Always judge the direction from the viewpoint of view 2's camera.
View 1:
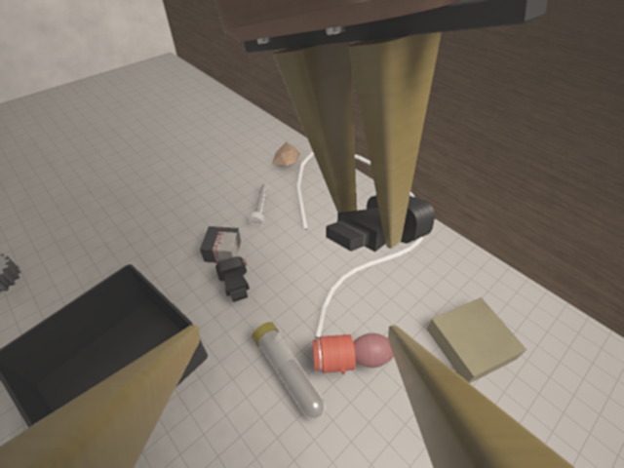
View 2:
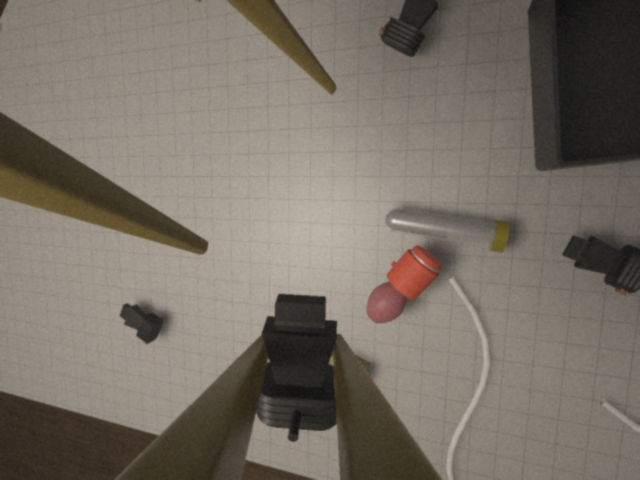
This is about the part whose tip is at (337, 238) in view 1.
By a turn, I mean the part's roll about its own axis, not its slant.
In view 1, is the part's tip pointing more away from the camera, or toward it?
toward

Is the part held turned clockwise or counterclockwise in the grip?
clockwise
